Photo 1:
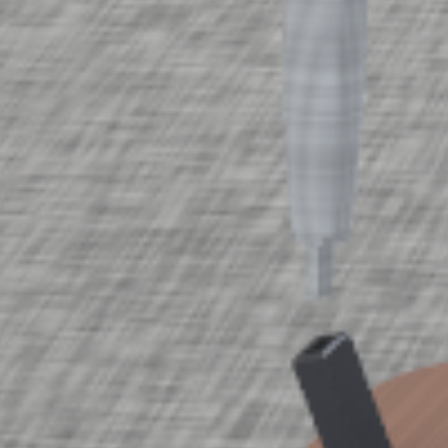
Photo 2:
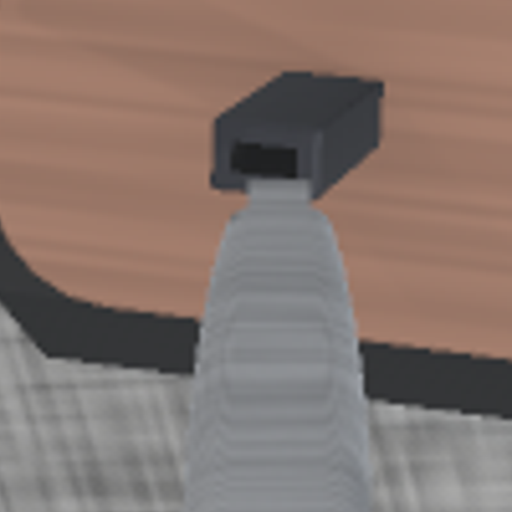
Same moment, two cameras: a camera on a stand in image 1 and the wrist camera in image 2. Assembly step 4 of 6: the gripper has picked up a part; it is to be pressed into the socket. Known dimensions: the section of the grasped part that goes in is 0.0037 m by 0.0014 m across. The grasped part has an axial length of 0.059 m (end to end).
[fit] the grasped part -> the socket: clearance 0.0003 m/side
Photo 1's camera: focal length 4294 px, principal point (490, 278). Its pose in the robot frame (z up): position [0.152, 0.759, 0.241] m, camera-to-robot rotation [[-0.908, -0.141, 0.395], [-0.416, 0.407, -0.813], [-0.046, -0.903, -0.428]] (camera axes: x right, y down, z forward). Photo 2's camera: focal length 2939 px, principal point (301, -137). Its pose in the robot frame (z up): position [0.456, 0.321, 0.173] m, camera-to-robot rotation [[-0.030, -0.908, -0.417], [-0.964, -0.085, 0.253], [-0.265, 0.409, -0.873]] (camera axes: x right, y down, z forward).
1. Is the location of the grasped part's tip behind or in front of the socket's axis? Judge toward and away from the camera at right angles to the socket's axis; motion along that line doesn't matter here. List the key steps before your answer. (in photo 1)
Photo 1: leading end at (319, 297), socket at (319, 344)
Photo 2: leading end at (279, 192), socket at (264, 160)
Let g be the gap along the axis, d the offset away from photo 1's camera, and s the offset to the right in photo 1
s ≈ 1.9 mm
In photo 1 it looks 5.2 mm out along the axis: 0.96 g + 0.29 d = 5.2
In photo 2 it looks 0.4 mm out along the axis: 0.34 g - 0.93 d + 0.12 s = 0.4
Solving: g = 4.9 mm, d = 1.6 mm
So: Behind

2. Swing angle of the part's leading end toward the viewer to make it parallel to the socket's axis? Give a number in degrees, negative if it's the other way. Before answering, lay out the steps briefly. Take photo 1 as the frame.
If it were straight, the part would be seen about 74° from end-on
It's seen about 80° from end-on
Its tail end leans 80 - 74 = 6° away from the viewer, so its leading end points toward the viewer
So: -6

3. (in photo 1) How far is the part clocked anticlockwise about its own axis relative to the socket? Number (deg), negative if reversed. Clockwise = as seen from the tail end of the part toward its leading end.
1

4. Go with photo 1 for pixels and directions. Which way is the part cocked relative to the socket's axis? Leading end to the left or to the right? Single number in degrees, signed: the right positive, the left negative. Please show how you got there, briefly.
Leading end at (319, 297)
30 mm back along its center line: (324, 38)
If it were straight, that would be at (230, 59)
The difference has a component of 95.7 px to the right
At about 8.79 px/mm, that's 95.7 / 8.79 = 10.9 mm
Its tail end leans asin(10.9 / 30) = 21° that way, so its leading end points to the left
So: -21

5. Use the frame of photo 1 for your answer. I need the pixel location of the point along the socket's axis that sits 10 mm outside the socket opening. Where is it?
(290, 266)

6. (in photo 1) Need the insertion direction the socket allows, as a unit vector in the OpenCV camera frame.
[0.32, 0.90, 0.29]

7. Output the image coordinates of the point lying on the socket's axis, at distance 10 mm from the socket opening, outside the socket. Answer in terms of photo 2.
(217, 195)

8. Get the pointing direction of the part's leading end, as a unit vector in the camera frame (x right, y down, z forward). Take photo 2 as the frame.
[0.00, -0.38, 0.93]

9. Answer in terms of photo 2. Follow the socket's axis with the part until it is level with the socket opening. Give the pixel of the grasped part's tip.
(300, 174)

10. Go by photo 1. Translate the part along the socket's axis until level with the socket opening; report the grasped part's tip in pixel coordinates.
(333, 335)

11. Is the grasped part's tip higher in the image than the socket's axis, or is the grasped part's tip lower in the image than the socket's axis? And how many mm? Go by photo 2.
Lower, 0.8 mm
